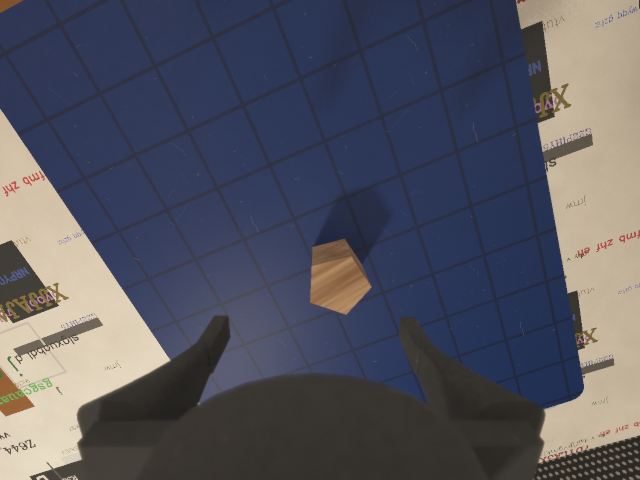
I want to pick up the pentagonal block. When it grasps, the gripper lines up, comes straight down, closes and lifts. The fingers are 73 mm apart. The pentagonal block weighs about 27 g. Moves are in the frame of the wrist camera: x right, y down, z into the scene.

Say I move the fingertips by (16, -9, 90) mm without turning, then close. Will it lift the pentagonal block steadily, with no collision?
Yes.

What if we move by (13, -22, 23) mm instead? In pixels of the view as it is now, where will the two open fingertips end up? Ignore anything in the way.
(270, 269) and (411, 270)

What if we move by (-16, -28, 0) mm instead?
(192, 261) and (362, 263)

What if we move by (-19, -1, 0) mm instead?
(186, 324) and (356, 325)
